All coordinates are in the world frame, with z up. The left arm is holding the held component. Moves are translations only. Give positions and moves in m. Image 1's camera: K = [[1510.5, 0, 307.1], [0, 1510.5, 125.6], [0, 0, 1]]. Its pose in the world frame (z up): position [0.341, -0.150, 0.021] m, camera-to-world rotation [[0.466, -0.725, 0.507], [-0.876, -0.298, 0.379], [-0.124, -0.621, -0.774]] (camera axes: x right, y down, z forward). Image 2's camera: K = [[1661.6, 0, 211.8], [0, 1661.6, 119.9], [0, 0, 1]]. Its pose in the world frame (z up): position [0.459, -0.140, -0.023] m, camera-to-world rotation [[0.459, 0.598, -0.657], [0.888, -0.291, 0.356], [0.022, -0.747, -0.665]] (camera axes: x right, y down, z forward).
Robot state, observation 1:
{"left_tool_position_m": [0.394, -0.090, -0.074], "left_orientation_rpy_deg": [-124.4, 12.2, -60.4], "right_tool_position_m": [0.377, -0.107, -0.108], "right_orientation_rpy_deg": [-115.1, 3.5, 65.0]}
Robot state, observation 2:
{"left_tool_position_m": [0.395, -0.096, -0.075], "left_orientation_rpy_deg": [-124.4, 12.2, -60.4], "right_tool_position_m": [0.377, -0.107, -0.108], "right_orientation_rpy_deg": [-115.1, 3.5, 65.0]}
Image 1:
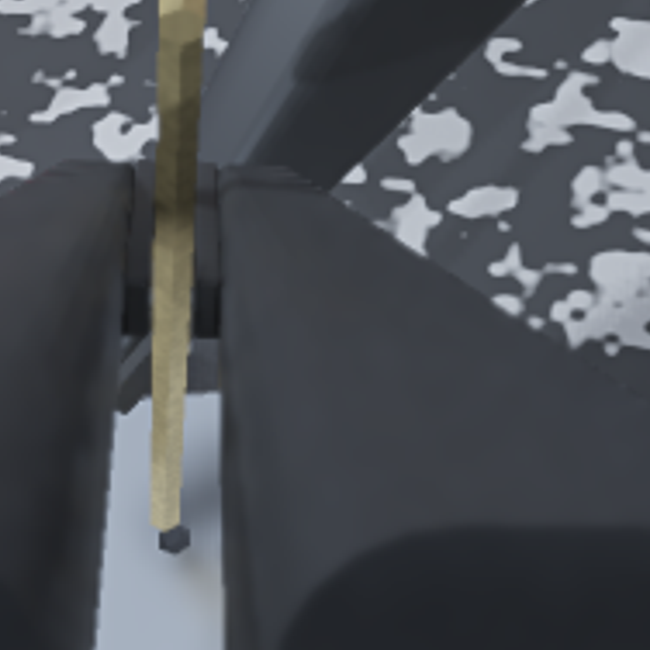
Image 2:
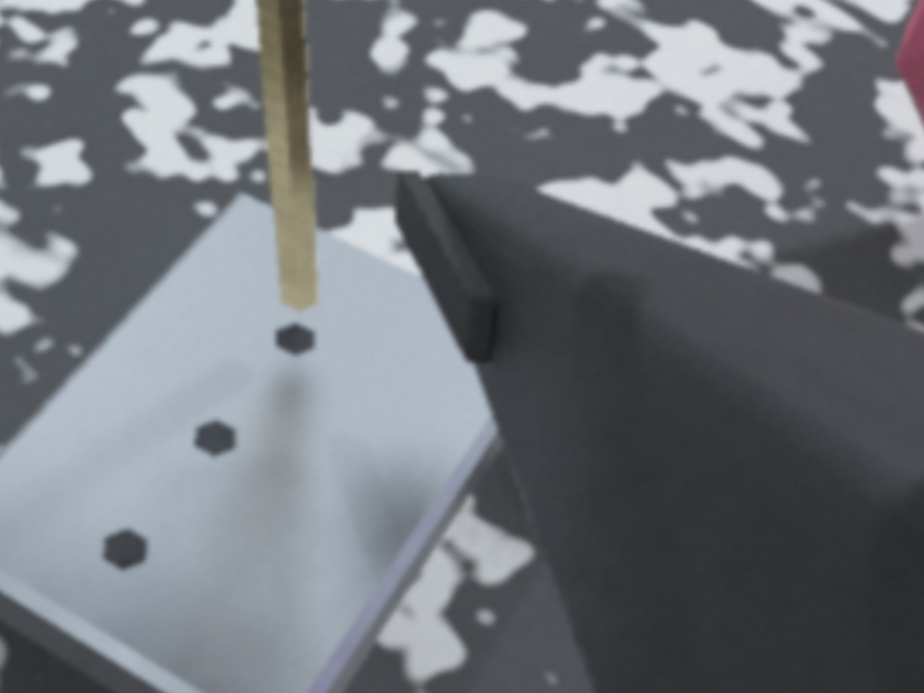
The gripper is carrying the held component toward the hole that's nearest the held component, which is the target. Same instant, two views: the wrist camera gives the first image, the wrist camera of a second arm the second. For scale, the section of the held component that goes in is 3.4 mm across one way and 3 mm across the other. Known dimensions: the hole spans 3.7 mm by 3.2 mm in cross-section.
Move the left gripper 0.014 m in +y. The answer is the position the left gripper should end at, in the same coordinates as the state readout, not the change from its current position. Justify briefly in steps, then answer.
Now at [0.395, -0.096, -0.075]
Move by [0.000, 0.014, 0.000]
x: 0.395 + 0.000 = 0.395
y: -0.096 + 0.014 = -0.082
z: -0.075 + 0.000 = -0.075
So: [0.395, -0.082, -0.075]

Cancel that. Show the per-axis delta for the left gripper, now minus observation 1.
[0.001, -0.006, -0.001]
